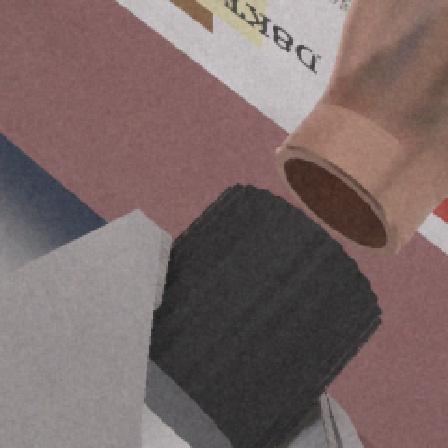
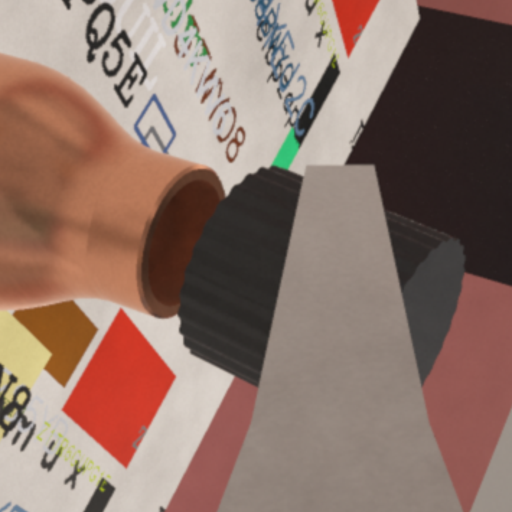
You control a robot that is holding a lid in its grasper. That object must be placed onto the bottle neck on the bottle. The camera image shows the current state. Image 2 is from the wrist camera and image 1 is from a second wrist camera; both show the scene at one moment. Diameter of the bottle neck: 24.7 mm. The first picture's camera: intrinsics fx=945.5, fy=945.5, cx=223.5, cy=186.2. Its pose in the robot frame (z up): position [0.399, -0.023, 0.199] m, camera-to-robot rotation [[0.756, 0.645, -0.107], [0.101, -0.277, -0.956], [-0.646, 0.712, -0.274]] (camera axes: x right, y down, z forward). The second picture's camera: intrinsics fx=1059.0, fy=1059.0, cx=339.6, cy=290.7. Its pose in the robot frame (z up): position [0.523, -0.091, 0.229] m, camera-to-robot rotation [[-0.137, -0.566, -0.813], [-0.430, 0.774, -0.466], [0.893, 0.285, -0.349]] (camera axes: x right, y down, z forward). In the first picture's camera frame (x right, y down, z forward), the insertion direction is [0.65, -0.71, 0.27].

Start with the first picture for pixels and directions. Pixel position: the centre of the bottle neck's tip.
(334, 203)
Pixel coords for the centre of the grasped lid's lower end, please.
(299, 260)
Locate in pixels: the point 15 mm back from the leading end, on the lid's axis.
(233, 330)
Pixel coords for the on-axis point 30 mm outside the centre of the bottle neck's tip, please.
(208, 350)
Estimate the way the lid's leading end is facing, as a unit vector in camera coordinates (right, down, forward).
[0.67, -0.65, 0.36]
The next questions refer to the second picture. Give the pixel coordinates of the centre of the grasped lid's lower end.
(242, 263)
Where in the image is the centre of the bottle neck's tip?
(186, 243)
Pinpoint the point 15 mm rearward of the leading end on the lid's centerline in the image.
(327, 302)
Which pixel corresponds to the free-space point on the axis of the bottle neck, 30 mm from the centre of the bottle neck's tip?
(362, 299)
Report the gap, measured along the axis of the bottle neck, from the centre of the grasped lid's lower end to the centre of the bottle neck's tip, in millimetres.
11.0
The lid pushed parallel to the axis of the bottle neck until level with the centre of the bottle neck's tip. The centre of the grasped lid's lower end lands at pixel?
(180, 243)
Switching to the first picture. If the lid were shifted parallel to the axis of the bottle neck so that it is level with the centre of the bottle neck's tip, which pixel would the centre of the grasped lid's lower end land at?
(343, 208)
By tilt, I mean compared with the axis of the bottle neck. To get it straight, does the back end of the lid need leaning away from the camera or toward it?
Away from the camera
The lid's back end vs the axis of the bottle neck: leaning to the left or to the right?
Left
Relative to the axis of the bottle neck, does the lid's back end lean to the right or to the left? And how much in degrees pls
2° left
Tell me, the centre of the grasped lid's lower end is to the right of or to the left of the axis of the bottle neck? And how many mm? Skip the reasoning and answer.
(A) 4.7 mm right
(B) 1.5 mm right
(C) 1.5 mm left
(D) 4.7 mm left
B
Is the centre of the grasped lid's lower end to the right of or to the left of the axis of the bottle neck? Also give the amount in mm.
1.5 mm right
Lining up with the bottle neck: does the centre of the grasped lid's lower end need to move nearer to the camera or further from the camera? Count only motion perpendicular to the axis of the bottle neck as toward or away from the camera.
Further
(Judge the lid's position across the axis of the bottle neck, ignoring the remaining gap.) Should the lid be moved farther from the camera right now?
Yes
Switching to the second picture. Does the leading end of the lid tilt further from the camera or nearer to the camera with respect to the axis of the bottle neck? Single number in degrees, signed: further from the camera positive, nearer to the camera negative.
1
